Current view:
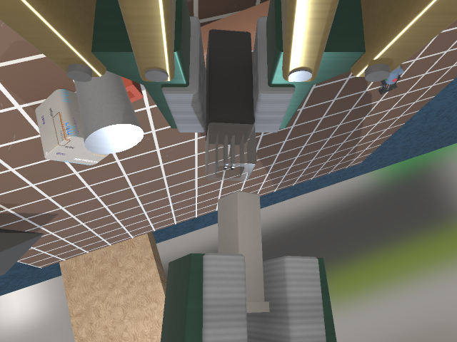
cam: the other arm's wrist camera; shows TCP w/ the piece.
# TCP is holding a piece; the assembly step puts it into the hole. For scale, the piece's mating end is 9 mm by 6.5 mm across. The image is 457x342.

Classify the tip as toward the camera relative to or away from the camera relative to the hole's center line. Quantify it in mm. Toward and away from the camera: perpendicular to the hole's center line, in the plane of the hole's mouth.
11 mm toward
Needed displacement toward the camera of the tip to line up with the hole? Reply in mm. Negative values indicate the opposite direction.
-11
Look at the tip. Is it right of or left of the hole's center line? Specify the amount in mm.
2 mm right
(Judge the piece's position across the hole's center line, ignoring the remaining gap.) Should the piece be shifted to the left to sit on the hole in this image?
Yes
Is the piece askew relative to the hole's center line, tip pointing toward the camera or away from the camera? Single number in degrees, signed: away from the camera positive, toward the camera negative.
0.0
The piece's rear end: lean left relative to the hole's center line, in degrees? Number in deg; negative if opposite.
0.0
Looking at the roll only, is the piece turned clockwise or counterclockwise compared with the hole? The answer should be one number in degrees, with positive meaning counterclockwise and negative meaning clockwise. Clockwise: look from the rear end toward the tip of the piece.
-26.0
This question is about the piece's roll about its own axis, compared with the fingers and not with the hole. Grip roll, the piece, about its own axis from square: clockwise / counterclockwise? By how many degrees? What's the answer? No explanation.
10.0 degrees clockwise
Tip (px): x=238, y=196
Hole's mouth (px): x=229, y=172
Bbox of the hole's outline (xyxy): [215, 165, 245, 178]
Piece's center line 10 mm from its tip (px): x=239, y=238
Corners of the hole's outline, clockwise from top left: x=218, y=165, x=245, y=166, x=239, y=178, x=215, y=177
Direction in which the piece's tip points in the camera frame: [-0.02, -0.94, 0.34]
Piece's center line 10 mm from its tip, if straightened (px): x=239, y=238
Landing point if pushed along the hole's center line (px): x=237, y=157
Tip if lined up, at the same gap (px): x=230, y=208
